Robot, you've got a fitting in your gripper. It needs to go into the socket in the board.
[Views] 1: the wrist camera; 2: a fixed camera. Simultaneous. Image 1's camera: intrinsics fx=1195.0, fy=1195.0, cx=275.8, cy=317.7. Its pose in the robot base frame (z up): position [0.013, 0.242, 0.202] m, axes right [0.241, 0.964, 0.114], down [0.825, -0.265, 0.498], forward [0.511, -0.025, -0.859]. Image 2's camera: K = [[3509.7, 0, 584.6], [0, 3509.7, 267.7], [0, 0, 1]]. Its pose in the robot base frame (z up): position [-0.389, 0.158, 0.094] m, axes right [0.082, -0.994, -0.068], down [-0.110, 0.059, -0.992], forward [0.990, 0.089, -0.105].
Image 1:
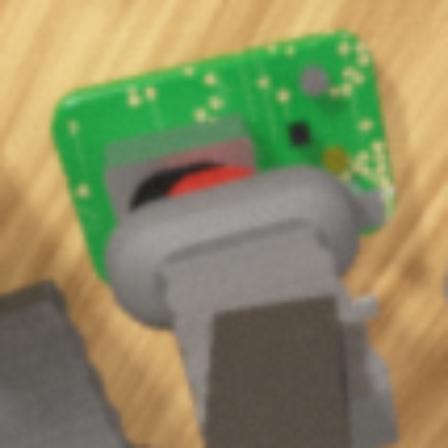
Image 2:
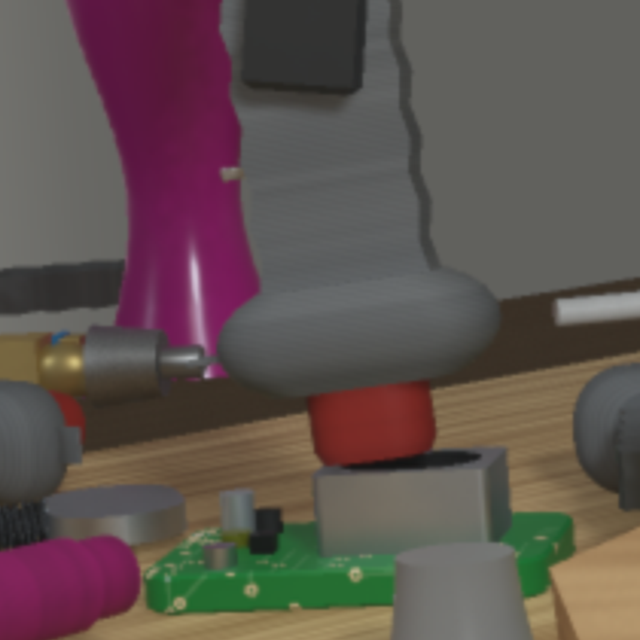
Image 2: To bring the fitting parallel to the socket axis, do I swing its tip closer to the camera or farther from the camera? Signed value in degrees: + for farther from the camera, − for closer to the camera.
4
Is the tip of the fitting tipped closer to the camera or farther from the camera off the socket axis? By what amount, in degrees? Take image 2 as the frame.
4 degrees closer
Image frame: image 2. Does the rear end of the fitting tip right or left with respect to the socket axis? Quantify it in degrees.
4 degrees left
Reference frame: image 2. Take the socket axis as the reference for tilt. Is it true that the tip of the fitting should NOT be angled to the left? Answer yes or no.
no
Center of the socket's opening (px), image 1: (189, 205)
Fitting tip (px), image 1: (215, 199)
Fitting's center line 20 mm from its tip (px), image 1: (237, 256)
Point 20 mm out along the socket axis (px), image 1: (196, 259)
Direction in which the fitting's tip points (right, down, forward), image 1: [-0.21, -0.52, 0.83]
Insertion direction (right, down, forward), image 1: [-0.11, -0.50, 0.86]
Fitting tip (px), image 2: (377, 456)
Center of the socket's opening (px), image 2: (410, 460)
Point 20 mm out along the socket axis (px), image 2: (400, 320)
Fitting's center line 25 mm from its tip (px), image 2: (351, 281)
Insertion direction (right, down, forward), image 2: [0.07, 0.99, 0.10]
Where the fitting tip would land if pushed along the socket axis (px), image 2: (378, 462)
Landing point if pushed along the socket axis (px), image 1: (215, 197)
